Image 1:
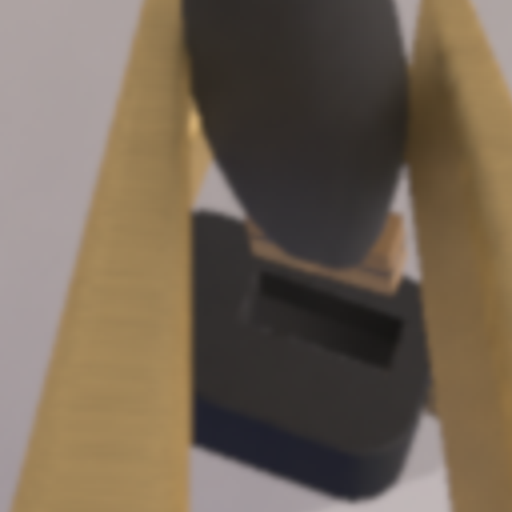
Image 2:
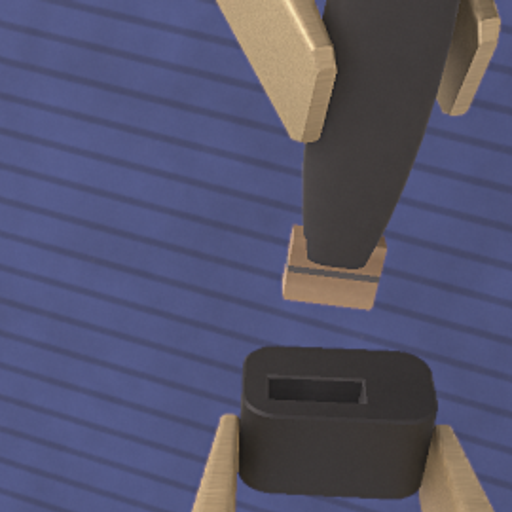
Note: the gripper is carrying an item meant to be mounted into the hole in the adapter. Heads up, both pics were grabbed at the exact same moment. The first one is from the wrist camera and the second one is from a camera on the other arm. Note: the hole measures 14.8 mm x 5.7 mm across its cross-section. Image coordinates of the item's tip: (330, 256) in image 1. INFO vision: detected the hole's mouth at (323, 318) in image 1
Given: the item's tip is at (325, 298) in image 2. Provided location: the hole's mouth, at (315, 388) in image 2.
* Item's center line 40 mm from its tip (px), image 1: (294, 55)
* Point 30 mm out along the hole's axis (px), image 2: (335, 212)
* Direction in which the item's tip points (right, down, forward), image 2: [-0.11, 0.79, 0.61]
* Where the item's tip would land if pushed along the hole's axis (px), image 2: (315, 387)
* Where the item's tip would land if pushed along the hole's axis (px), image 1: (321, 321)
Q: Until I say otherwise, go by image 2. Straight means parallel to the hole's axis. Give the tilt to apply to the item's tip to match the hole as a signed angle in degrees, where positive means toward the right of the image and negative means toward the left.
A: +6°
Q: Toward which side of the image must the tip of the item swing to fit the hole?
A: Right
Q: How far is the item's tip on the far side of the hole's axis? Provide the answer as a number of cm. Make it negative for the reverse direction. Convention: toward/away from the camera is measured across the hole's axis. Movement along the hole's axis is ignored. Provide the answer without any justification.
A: 0.04
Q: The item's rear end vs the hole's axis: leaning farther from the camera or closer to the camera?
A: Farther
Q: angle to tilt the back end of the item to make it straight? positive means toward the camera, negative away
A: +4°
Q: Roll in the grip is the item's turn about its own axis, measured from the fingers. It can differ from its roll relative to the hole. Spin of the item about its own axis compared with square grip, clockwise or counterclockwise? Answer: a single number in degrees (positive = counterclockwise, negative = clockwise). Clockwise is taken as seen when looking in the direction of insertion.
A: -18
